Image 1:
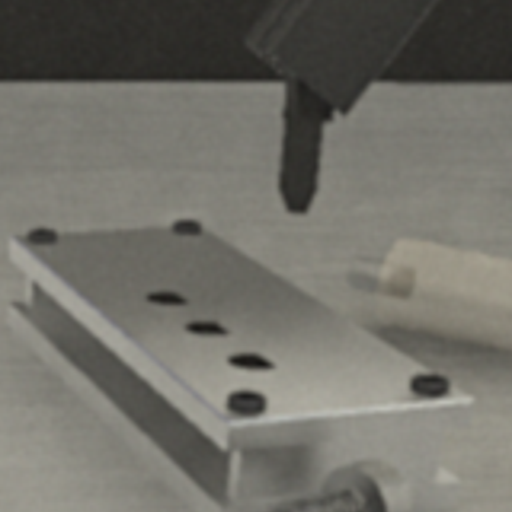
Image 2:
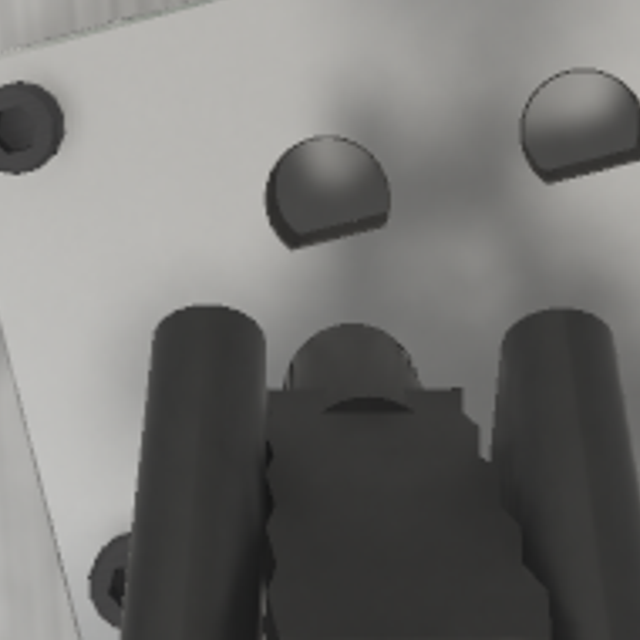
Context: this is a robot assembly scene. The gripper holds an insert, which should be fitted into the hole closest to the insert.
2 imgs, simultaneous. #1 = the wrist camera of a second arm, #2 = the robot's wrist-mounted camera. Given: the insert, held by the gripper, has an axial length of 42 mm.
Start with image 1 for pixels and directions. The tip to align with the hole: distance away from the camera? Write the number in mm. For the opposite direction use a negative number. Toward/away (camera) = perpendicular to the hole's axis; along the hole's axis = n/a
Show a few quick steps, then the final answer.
Tip at (298, 212), hole at (253, 361)
Gap along the axis ≈ 24.7 mm
Pushed straight in, it lands at (282, 355)
Its miss has a component of 8.1 px away from the camera
Scale that way ≈ 1.85 px/mm
Offset = 8.1 / 1.85 = 4.4 mm
Answer: -4.4

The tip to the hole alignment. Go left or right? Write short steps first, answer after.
Tip at (298, 212), hole at (253, 361)
Gap along the axis ≈ 24.7 mm
Pushed straight in, it lands at (282, 355)
Its miss has a component of 28.4 px right
Scale that way ≈ 5.79 px/mm
Offset = 28.4 / 5.79 = 4.9 mm
Answer: Left

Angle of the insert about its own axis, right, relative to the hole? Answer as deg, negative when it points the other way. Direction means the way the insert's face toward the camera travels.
-16

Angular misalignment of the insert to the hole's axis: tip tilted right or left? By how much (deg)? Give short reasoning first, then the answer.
Tip at (298, 212)
10 mm back along its center line: (304, 150)
If it were straight, that would be at (305, 151)
The difference has a component of 1.1 px left
At about 6.16 px/mm, that's 1.1 / 6.16 = 0.2 mm
Its rear end leans asin(0.2 / 10) = 1° that way, so its tip points right
Answer: 1 deg right

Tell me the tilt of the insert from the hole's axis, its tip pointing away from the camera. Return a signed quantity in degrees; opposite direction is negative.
-7
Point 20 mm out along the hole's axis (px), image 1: (265, 246)
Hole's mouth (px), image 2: (327, 199)
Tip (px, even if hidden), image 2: (347, 372)
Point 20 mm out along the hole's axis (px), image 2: (299, 255)
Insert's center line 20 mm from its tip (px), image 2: (370, 494)
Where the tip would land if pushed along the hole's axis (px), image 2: (372, 280)

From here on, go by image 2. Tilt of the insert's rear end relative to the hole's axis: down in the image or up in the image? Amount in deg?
1 deg down
